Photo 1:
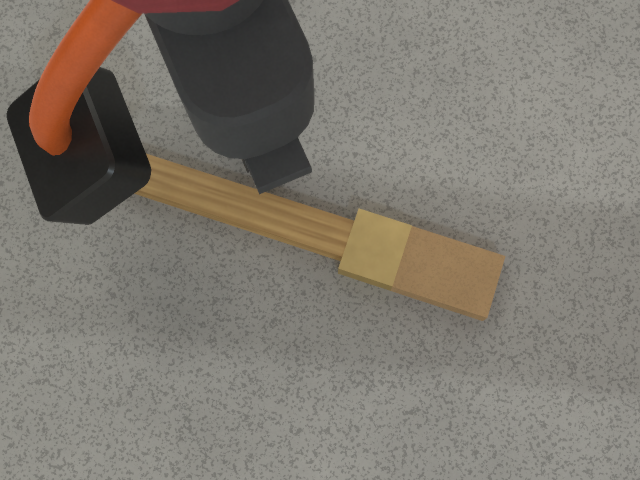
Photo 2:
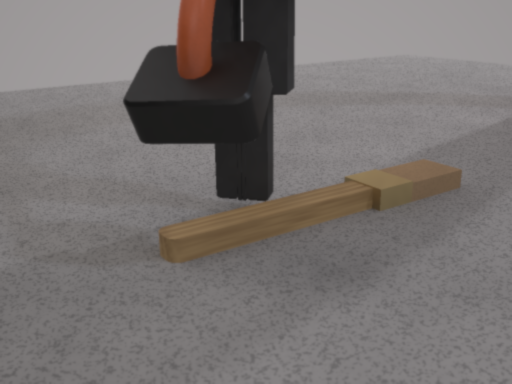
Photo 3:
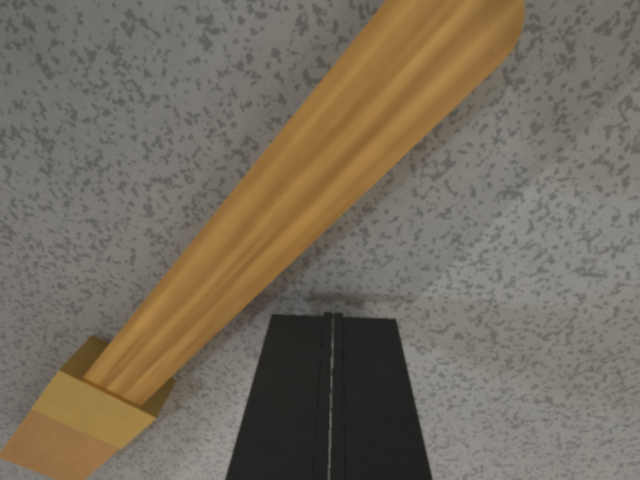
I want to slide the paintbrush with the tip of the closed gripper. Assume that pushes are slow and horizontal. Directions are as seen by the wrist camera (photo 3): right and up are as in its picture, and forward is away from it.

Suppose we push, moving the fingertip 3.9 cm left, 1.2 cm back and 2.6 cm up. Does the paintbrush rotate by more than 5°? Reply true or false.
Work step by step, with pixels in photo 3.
The push goes from (332, 333) to (154, 228).
In photo 3, it goes mostly left.
The center of mass is at (146, 350). Projected to the push's height, it's at (143, 356).
The push's line passes above the center of mass.
Pushing left, above the center of mass, turns it counterclockwise.
Answer: true
